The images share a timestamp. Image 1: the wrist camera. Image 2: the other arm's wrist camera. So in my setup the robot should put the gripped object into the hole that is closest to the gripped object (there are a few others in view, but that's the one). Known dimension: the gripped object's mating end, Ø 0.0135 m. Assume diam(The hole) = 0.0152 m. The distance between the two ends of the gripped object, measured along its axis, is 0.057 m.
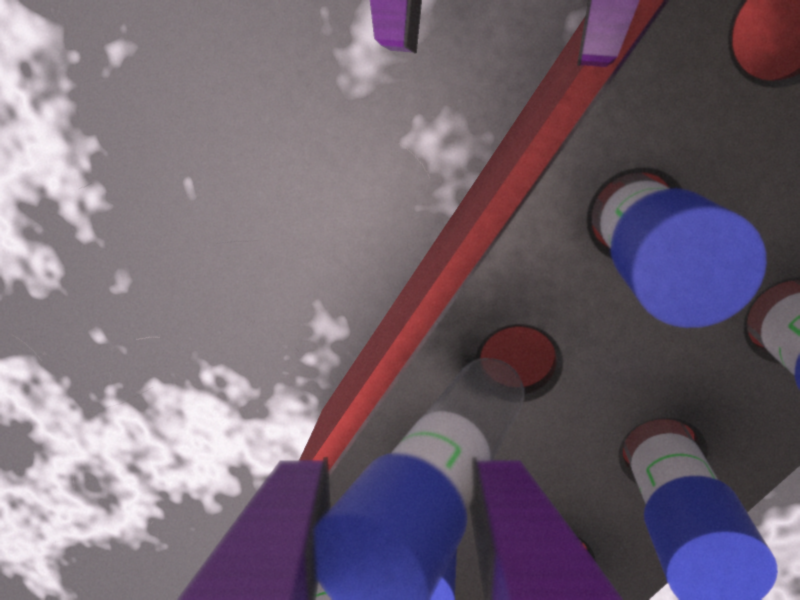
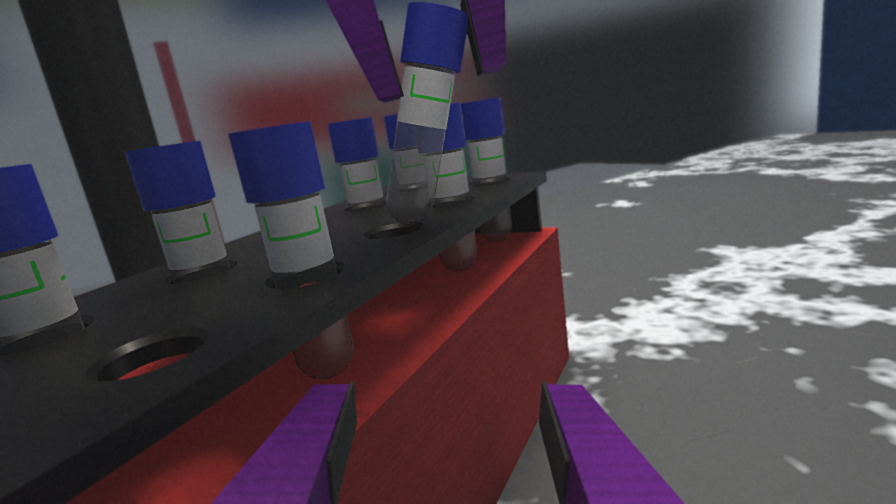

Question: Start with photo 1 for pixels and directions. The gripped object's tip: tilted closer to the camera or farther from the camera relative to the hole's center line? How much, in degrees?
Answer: 4° farther

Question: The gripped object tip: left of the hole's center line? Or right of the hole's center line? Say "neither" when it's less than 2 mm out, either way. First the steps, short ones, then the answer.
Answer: Tip at x=498, y=378, hole at x=518, y=364
Gap along the axis ≈ 0.6 mm
Pushed straight in, it lands at x=498, y=377
Its miss has a component of 21.6 px left
Scale that way ≈ 5.02 px/mm
Offset = 21.6 / 5.02 = 4.3 mm
Answer: left

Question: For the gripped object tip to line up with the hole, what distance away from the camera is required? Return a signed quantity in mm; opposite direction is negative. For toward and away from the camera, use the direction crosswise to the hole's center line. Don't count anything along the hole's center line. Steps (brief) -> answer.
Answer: Photo 1: tip at x=498, y=378, hole at x=518, y=364
Photo 2: tip at x=406, y=223, hole at x=393, y=230
Let g be the gap along the axis, d the offset away from photo 1's camera, and s the offset to the right in photo 1
s ≈ -4.3 mm
In photo 1 it looks 2.4 mm out along the axis: 0.45 g + 0.89 d + 0.04 s = 2.4
In photo 2 it looks 1.2 mm out along the axis: 0.98 g + 0.21 d - 0.02 s = 1.2
Solving: g = 0.6 mm, d = 2.6 mm
Answer: -2.6

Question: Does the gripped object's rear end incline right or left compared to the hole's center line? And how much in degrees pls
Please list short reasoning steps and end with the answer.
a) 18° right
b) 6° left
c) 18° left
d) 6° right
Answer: Tip at x=498, y=378
50 mm back along its center line: x=390, y=536
If it were straight, that would be at x=511, y=567
The difference has a component of 118.9 px left
At about 7.8 px/mm, that's 118.9 / 7.8 = 15.2 mm
Its rear end leans asin(15.2 / 50) = 18° that way, so its tip points right
Answer: c
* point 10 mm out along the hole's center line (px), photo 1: x=522, y=388
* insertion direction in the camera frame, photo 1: [0.12, -0.35, 0.93]
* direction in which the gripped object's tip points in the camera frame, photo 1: [0.42, -0.30, 0.86]
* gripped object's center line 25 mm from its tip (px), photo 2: x=420, y=135
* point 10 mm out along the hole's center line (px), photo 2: x=387, y=195
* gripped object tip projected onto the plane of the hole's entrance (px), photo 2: x=407, y=225
